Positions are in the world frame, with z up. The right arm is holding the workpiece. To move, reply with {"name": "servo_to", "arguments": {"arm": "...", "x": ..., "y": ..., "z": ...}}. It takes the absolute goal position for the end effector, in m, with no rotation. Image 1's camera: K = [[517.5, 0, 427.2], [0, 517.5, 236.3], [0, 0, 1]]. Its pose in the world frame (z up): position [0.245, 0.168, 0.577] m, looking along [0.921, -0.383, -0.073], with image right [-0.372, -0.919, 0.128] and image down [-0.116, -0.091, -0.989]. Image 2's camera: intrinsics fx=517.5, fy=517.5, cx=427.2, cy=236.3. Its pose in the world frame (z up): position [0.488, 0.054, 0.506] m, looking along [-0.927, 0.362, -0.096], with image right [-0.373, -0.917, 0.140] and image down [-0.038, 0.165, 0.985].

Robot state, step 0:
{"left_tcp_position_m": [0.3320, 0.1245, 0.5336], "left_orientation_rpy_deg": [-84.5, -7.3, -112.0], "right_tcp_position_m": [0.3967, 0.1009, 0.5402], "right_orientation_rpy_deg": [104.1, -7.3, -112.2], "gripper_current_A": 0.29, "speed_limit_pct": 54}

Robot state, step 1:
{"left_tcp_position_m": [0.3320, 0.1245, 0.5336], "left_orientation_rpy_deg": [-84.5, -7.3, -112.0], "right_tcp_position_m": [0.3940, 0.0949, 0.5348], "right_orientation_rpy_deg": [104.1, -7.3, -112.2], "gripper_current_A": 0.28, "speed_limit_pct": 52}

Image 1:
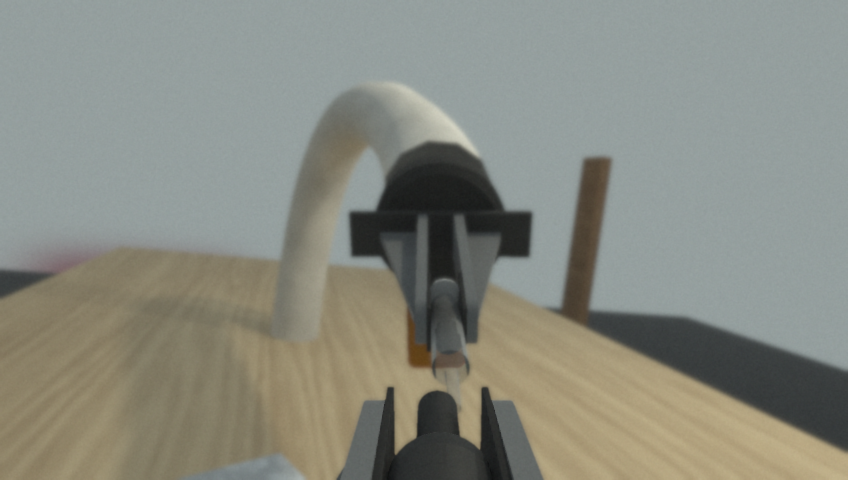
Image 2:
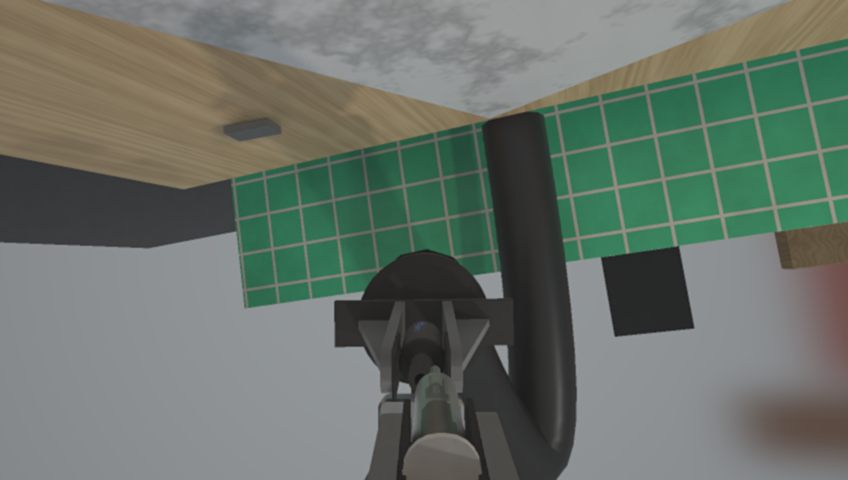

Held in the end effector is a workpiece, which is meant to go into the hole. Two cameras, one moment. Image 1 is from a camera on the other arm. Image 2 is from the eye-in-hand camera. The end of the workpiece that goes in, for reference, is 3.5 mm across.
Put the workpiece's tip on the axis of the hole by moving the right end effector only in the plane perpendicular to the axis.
{"name": "servo_to", "arguments": {"arm": "right", "x": 0.3953, "y": 0.0998, "z": 0.5402}}
